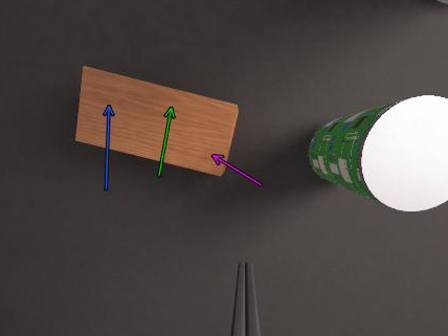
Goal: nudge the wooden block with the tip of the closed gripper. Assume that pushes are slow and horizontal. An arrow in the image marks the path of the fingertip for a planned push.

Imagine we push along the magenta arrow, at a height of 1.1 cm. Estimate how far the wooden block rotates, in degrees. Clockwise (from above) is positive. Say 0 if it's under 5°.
0
